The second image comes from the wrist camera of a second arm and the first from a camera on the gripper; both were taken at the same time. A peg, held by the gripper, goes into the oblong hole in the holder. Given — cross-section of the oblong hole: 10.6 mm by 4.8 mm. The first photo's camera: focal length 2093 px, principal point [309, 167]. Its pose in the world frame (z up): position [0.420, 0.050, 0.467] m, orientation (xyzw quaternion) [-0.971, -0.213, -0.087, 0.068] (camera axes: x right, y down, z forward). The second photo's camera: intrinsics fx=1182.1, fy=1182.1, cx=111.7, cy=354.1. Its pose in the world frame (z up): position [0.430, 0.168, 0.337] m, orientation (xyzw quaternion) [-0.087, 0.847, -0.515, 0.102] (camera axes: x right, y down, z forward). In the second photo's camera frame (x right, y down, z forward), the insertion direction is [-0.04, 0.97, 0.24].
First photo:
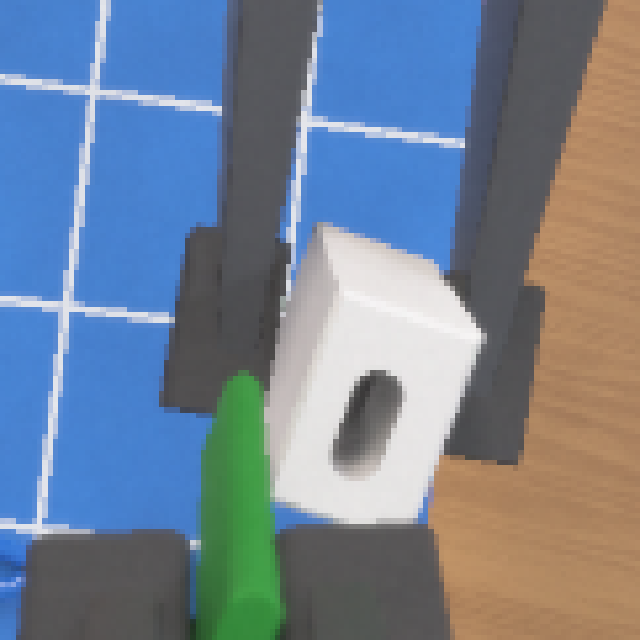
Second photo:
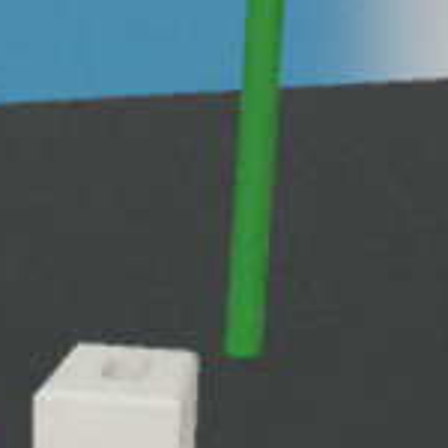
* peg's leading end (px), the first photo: [232, 422]
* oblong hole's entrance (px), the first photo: [367, 425]
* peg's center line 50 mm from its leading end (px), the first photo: [235, 593]
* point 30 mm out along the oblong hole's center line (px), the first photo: [393, 515]
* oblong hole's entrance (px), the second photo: [127, 367]
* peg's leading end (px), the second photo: [243, 349]
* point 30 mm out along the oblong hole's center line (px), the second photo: [139, 71]
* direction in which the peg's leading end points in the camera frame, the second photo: [-0.04, 0.97, 0.24]
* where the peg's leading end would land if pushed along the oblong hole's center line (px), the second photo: [242, 368]
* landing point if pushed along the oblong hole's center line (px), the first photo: [232, 416]
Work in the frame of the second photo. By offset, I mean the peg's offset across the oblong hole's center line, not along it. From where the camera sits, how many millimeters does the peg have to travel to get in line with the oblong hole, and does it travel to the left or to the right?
12.1 mm, to the left
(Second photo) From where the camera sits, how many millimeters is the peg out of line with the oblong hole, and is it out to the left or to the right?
12.1 mm, to the right
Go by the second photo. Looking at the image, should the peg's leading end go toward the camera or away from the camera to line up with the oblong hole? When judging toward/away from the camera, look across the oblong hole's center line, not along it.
toward
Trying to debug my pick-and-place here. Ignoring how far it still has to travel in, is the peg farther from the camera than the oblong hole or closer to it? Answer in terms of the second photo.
Farther
